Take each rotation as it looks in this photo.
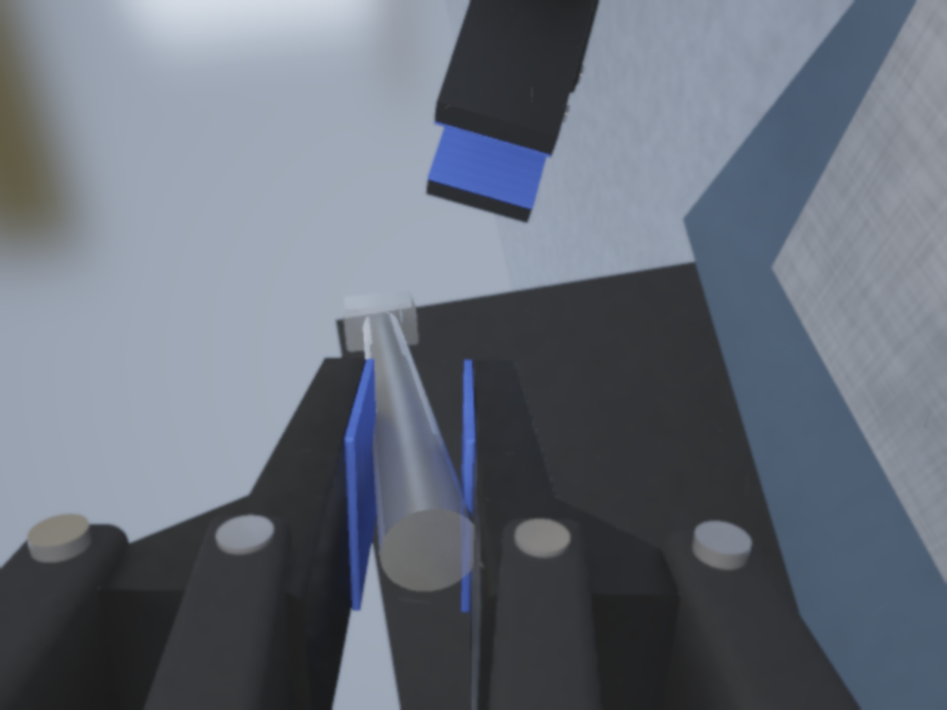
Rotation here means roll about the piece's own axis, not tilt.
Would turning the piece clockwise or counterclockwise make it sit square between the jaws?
Clockwise
